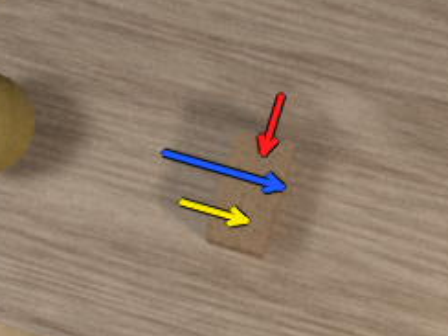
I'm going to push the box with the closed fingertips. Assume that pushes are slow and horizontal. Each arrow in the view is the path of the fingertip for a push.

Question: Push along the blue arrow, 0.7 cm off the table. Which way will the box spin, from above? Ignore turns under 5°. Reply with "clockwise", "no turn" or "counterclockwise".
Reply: clockwise

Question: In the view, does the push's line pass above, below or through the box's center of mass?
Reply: Above it

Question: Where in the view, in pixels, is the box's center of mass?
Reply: (250, 195)

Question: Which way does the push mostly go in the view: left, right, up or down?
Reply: right

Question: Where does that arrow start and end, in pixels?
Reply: From (164, 152) to (281, 186)
